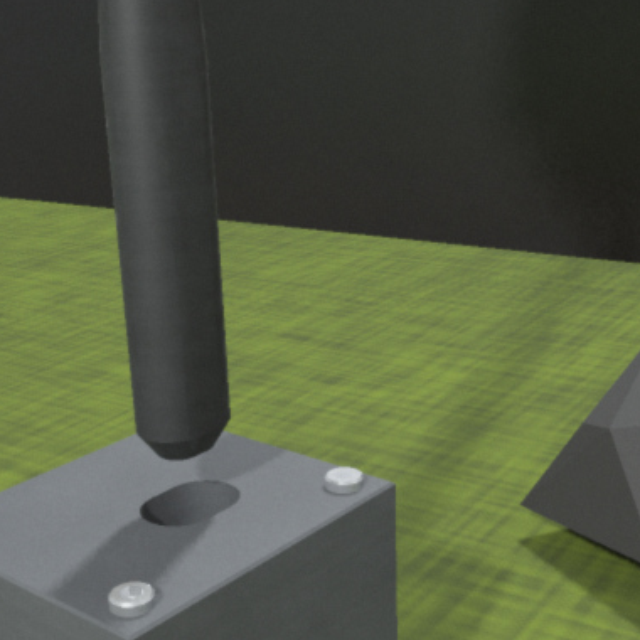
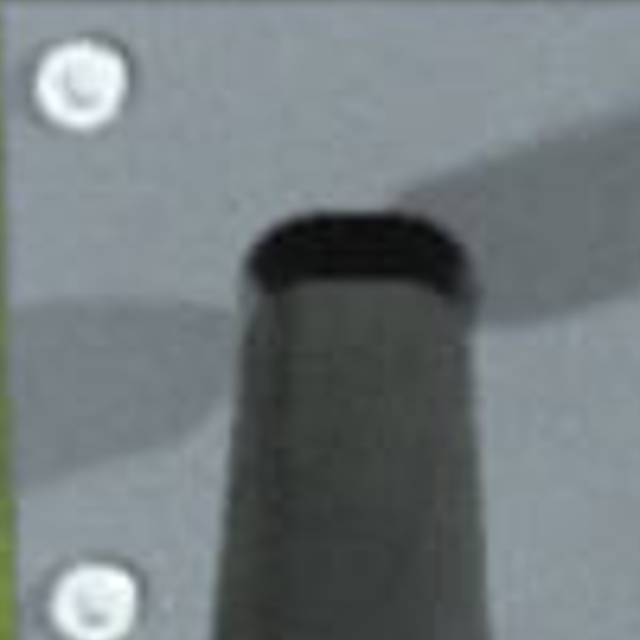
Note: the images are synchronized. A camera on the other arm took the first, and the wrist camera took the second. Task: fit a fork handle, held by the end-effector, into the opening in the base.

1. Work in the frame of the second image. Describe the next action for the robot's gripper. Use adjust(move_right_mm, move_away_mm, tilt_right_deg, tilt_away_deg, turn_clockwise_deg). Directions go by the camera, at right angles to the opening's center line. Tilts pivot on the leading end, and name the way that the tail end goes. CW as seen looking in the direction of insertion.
adjust(0.0, 0.0, 0, 0, 0)
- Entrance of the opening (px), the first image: (190, 502)
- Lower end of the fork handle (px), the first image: (186, 448)
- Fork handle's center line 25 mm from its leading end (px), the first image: (172, 283)
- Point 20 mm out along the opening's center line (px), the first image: (180, 375)
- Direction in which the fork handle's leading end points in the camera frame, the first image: [0.05, 0.94, 0.34]
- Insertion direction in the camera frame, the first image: [0.05, 0.94, 0.34]
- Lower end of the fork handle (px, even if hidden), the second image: (356, 338)
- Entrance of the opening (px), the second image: (357, 296)
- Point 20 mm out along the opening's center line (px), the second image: (355, 398)
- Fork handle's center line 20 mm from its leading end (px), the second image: (354, 447)
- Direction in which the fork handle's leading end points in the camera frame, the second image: [0.00, -0.34, 0.94]
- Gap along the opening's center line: 9 mm
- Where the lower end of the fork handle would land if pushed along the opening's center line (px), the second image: (357, 296)
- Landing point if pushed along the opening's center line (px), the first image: (190, 502)
